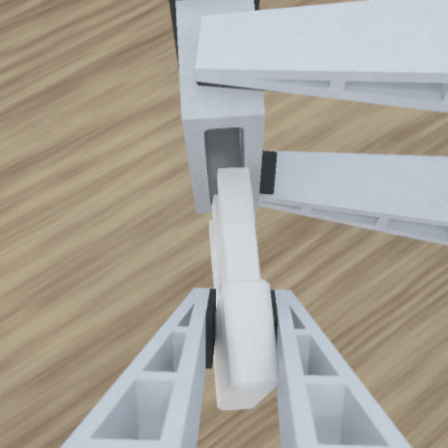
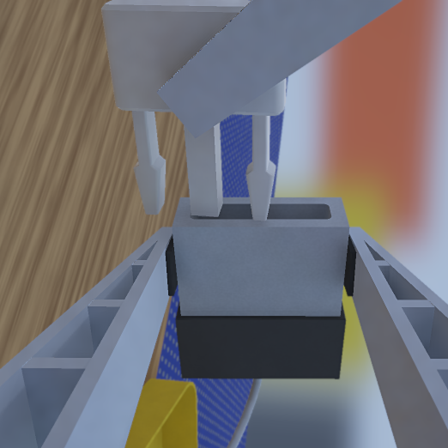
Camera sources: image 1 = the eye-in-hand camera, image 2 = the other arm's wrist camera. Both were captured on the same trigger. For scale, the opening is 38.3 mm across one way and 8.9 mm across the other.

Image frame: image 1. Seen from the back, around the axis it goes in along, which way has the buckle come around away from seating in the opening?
Clockwise
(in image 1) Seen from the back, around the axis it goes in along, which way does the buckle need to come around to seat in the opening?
Counterclockwise
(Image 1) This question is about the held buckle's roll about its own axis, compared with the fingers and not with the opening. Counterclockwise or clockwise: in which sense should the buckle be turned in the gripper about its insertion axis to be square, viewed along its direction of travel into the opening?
Counterclockwise
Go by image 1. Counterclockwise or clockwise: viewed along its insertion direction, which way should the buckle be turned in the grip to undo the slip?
It should be turned counterclockwise in the grip.
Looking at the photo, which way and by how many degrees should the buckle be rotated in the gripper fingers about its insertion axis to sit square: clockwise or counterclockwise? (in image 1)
counterclockwise, 6°
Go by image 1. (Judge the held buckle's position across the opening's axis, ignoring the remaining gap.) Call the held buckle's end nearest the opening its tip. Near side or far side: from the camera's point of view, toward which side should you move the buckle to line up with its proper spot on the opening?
Near side
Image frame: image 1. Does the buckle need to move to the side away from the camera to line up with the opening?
No
